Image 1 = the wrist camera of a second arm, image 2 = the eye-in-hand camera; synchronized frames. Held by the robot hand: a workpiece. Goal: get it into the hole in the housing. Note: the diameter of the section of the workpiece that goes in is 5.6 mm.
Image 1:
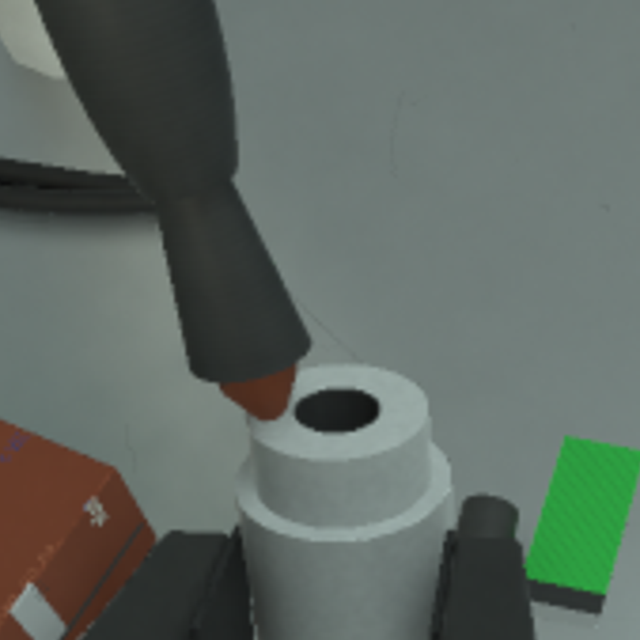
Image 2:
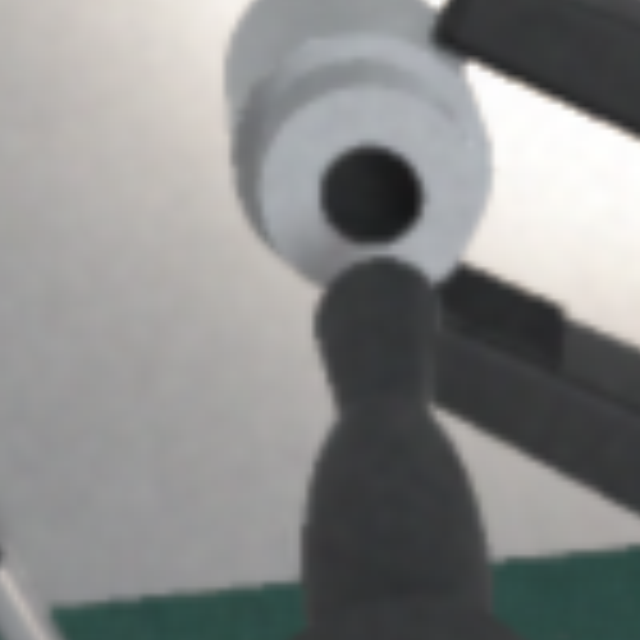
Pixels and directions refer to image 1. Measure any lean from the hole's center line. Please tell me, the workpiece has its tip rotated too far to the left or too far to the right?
Too far to the right.
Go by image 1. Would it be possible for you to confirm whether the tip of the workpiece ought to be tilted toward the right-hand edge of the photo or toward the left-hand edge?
It ought to be tilted toward the left-hand edge.
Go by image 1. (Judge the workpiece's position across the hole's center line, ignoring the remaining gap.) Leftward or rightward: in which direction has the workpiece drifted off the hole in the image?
Leftward
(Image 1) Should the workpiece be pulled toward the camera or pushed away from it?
pushed
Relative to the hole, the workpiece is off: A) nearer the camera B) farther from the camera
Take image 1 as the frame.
A
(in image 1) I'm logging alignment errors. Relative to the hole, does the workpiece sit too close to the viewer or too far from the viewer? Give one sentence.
It sits too close to the viewer.
